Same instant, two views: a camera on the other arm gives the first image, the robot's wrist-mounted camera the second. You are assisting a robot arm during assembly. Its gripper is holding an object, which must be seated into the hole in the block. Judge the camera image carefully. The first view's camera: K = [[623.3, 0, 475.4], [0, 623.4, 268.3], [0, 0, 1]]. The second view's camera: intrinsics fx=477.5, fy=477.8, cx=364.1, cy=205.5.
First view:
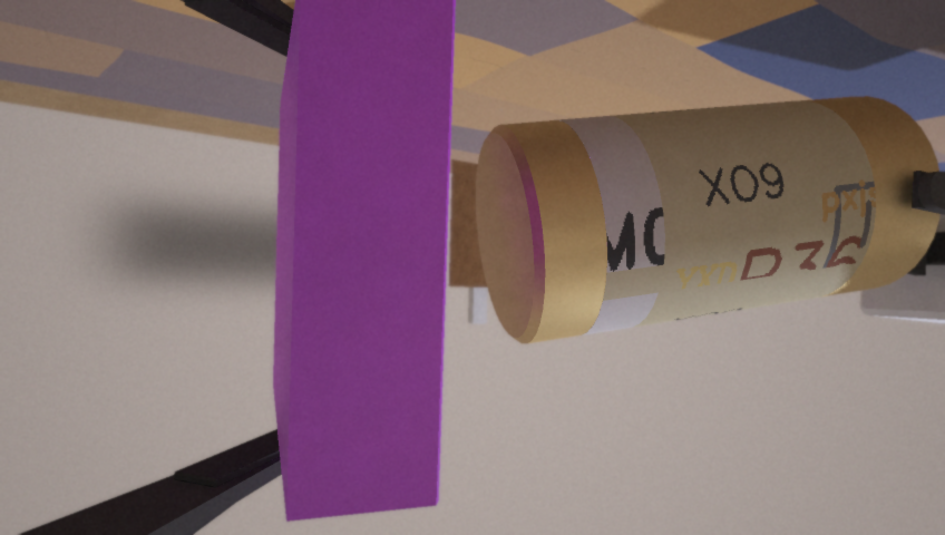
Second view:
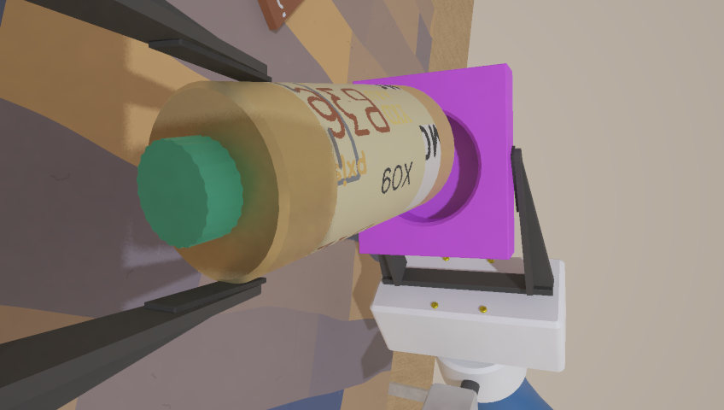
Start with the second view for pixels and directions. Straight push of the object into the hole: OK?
No. Tilt the object's back end 7° toward the top of the picture and 9° to the near side, pivoting on its leading end. Shift the object 9.7 mm toward the bottom of the picture and 1.4 mm to the near side. Then guide it straight in.
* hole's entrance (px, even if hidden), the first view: (389, 234)
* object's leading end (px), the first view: (500, 236)
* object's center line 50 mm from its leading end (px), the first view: (665, 217)
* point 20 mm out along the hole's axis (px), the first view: (467, 237)
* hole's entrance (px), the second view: (420, 167)
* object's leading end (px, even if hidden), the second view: (398, 148)
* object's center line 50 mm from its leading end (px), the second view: (339, 160)
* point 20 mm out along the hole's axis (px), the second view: (409, 167)
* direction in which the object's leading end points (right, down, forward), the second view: [0.53, -0.20, 0.82]
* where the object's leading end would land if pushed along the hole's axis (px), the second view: (418, 149)
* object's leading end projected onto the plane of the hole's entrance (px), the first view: (382, 231)

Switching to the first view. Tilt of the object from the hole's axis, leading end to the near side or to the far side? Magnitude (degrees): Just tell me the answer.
far side, 6°

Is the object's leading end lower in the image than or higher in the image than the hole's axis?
higher
